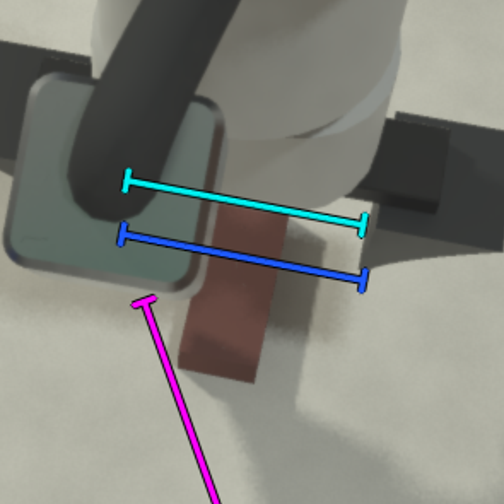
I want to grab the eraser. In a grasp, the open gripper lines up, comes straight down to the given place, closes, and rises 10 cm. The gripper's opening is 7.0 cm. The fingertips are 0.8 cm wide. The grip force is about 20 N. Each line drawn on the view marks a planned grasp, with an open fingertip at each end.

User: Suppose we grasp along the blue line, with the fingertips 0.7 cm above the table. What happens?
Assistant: It's held firmly, and lifts cleanly.
